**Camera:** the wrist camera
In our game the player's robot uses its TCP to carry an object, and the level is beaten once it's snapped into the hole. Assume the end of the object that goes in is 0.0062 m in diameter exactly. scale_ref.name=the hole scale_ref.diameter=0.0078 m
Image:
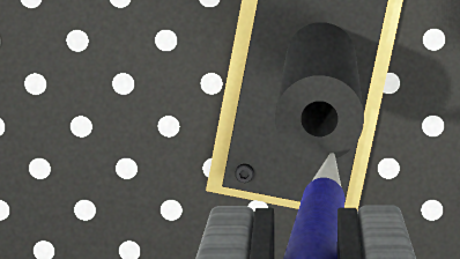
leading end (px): (332, 155)
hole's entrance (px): (319, 118)
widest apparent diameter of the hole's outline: 37 px
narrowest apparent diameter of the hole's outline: 36 px
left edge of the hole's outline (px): (300, 118)
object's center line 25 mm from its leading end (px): (327, 179)
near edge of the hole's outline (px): (319, 100)
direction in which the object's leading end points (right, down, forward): [0.06, 0.08, 1.00]
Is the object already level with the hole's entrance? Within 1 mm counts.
yes
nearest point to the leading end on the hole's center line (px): (319, 119)
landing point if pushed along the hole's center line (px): (332, 155)
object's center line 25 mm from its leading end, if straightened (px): (332, 207)
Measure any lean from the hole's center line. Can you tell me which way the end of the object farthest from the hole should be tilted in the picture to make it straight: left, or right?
Right
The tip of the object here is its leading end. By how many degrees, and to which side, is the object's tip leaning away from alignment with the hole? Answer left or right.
2 degrees, right
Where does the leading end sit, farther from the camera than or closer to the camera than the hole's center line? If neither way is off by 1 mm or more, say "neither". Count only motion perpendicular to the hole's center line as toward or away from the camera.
farther
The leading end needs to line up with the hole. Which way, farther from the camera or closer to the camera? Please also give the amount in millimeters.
8.0 mm closer
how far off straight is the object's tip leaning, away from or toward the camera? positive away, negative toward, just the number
+12°
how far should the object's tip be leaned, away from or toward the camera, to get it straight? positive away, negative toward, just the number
-12°
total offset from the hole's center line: 8.4 mm
